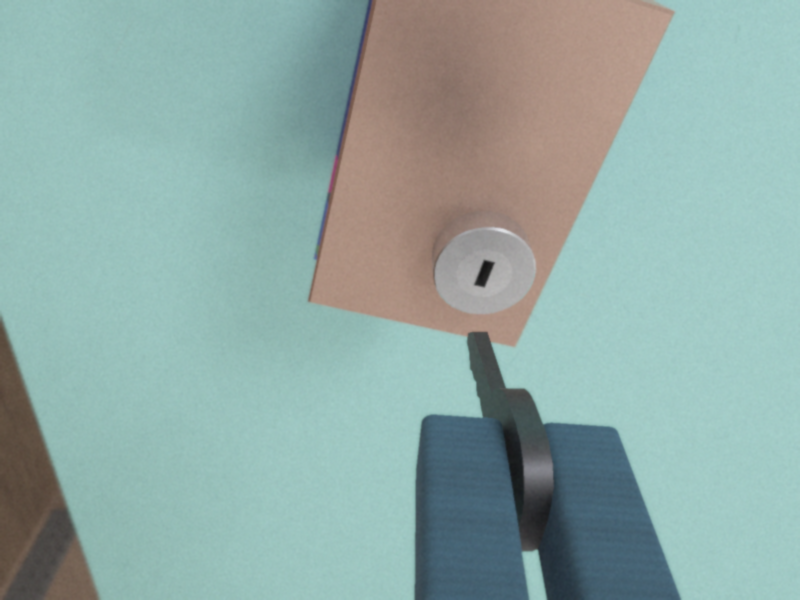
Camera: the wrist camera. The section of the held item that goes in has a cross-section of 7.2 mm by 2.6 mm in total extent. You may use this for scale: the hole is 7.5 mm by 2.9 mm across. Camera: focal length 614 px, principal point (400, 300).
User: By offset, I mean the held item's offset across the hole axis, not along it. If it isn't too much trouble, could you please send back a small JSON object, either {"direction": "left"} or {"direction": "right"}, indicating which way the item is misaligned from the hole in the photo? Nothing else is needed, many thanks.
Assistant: {"direction": "left"}

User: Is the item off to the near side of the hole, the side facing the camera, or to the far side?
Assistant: near

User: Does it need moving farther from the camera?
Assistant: Yes.

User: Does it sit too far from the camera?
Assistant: No.

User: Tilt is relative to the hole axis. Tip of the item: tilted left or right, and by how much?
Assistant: Left by 5.4°

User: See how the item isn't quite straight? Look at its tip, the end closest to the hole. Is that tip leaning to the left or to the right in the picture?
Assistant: Left

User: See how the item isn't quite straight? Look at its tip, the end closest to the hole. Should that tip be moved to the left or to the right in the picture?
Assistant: Right

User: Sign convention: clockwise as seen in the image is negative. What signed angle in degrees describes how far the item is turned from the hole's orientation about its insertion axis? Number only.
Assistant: 11.0
